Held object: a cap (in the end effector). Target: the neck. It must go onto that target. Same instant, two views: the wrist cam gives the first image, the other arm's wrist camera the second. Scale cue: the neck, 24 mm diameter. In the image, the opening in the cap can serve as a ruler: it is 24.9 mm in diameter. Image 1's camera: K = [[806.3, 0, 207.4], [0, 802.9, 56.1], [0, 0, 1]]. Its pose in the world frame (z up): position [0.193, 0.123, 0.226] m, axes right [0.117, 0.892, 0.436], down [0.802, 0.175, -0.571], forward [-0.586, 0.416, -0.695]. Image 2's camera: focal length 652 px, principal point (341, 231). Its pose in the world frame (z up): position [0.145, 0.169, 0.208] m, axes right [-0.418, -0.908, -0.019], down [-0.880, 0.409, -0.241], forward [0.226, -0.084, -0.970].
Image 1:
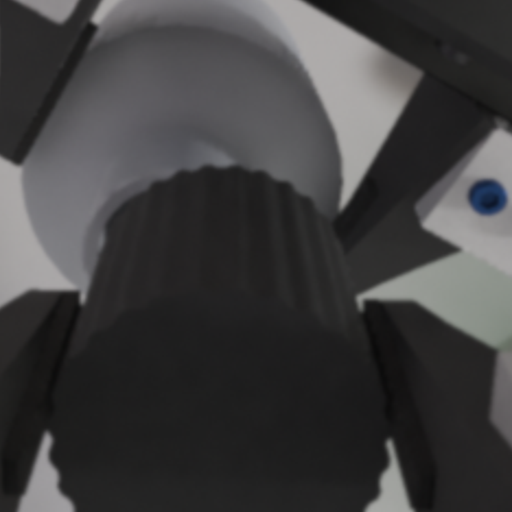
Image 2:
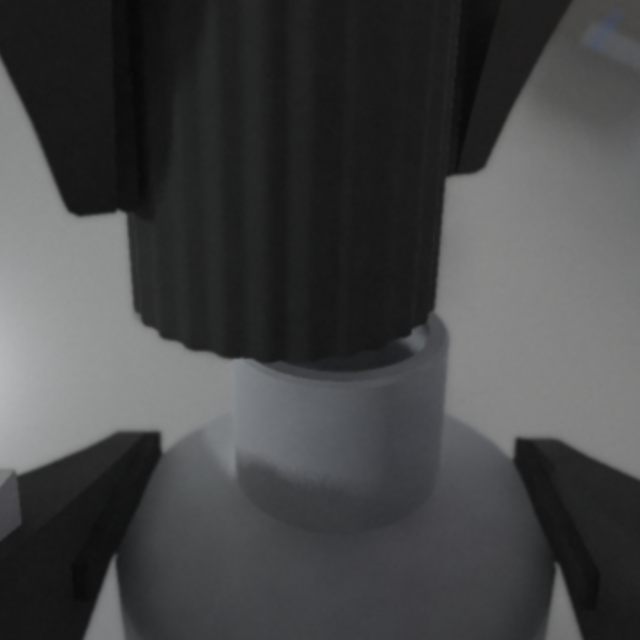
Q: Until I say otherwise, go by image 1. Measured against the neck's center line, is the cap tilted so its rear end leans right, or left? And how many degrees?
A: 1° left
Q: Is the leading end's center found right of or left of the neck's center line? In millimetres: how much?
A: 6.2 mm right
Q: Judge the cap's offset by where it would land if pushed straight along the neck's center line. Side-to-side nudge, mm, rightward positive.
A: -6.2 mm
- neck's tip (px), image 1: (173, 256)
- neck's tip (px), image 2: (339, 325)
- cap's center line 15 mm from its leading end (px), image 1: (220, 351)
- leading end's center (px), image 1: (221, 279)
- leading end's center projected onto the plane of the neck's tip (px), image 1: (221, 258)
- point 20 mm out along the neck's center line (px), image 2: (343, 144)
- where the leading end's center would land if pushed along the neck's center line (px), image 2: (287, 337)
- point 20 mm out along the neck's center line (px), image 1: (163, 345)
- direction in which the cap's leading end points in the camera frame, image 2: [-0.03, 0.95, 0.31]
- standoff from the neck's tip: 5.6 mm
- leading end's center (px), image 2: (287, 288)
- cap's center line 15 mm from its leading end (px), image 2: (288, 143)
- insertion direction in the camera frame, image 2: [-0.02, 0.95, 0.32]
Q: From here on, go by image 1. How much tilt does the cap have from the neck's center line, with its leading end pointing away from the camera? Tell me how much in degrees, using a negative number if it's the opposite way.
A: 0
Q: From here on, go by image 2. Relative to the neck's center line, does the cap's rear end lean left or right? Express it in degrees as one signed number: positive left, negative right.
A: -1
